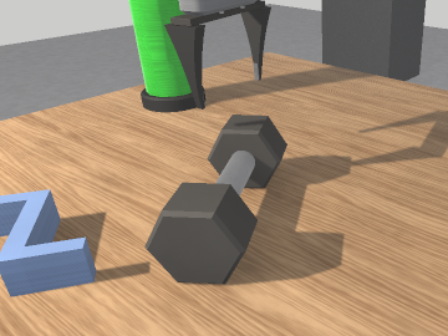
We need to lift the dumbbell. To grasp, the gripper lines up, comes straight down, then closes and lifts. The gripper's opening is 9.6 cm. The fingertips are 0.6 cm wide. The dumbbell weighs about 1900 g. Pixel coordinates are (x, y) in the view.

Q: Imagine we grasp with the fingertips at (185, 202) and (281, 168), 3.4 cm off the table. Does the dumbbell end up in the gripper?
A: No.
